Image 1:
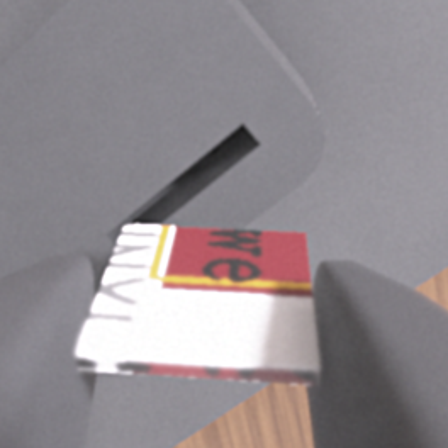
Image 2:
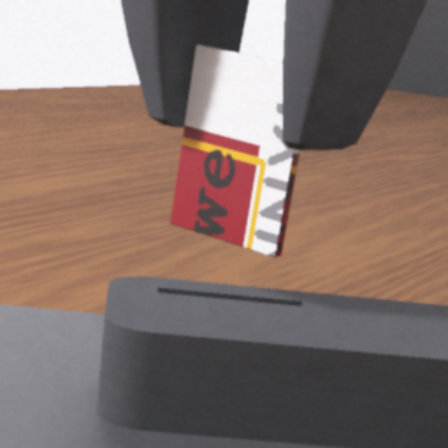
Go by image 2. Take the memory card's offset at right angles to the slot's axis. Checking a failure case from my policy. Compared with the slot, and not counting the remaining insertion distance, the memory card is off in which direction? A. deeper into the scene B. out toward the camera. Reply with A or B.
A

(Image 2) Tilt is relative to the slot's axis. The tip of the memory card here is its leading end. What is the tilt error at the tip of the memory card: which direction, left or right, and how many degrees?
Left, 3°

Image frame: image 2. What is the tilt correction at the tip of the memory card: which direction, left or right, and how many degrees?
Right, 3°

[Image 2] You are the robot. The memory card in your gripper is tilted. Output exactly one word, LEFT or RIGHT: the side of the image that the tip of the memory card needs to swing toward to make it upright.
RIGHT

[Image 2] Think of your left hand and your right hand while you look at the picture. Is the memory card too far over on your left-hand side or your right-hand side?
It's too far over on the left-hand side.

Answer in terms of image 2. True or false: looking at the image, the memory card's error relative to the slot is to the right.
False
